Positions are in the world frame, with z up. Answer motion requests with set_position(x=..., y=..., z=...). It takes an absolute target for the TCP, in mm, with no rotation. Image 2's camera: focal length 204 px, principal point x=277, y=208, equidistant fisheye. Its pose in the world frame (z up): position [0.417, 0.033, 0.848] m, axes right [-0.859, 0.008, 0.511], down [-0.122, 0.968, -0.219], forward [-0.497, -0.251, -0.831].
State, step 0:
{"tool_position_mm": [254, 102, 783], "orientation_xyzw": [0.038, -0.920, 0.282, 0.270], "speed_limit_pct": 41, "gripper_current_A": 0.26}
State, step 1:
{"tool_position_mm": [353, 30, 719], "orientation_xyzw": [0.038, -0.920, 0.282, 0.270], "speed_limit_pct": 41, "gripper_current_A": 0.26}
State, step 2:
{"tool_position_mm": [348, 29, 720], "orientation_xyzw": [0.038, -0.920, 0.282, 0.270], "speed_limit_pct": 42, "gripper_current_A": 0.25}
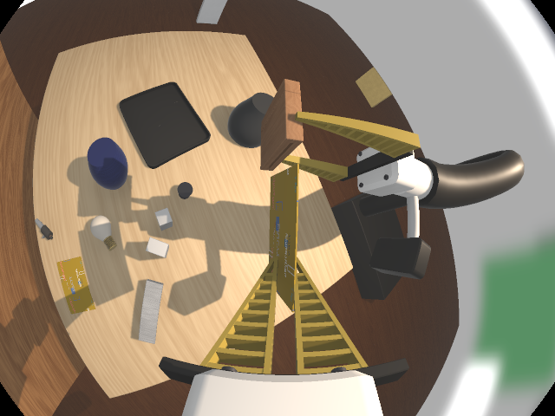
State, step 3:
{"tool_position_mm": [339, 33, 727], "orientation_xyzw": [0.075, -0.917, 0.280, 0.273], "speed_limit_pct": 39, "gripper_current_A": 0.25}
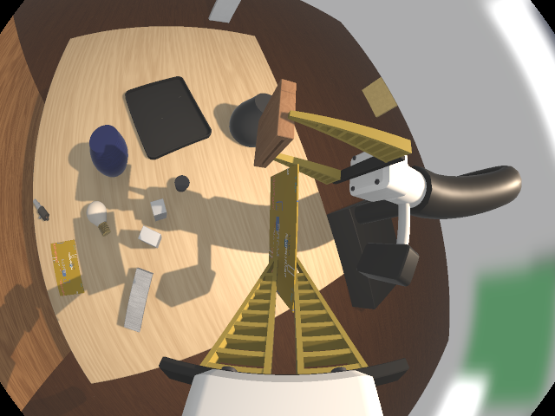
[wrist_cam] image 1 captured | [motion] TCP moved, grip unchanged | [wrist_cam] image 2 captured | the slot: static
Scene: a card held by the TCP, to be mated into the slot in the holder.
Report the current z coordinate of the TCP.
727
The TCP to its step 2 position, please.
set_position(x=348, y=29, z=720)
